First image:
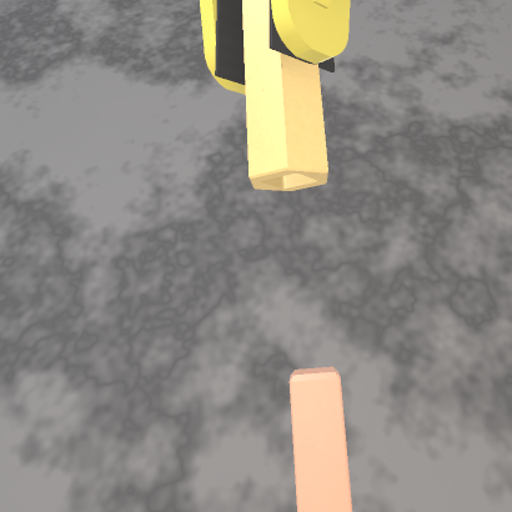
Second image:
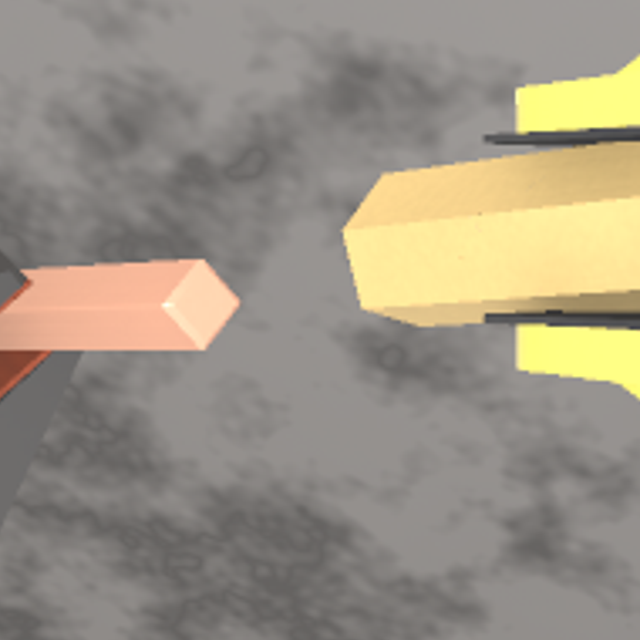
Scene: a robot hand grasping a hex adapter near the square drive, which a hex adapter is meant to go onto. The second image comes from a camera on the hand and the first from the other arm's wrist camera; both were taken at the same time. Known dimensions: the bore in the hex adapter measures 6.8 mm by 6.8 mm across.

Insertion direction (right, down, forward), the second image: [-0.73, 0.08, 0.68]
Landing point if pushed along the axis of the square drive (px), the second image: [221, 261]
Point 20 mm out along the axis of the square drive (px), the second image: [340, 300]
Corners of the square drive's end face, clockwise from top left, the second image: [205, 264], [239, 302], [206, 344], [172, 305]

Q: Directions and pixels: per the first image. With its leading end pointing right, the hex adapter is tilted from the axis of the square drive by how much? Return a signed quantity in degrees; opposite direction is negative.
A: 0
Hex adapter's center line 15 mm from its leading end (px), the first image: [283, 91]
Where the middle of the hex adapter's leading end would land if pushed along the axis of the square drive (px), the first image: [302, 367]
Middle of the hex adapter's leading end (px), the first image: [289, 181]
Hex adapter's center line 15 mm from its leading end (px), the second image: [526, 238]
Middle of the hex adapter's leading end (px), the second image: [399, 251]
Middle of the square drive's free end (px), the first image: [314, 370]
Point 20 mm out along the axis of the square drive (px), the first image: [302, 215]
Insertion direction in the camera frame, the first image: [0.07, 0.95, -0.31]

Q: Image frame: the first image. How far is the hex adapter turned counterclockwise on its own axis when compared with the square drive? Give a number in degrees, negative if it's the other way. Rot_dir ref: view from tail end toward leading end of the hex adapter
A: -30

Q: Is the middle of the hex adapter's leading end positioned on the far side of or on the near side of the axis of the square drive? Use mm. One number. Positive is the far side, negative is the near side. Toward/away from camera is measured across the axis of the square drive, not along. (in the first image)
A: 4

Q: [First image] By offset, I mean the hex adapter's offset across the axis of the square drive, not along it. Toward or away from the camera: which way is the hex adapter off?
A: Away from the camera
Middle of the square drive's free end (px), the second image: [206, 304]

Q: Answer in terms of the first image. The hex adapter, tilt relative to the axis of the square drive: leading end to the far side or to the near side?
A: Near side

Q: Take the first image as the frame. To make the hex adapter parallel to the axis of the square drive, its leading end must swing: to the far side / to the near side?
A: Far side
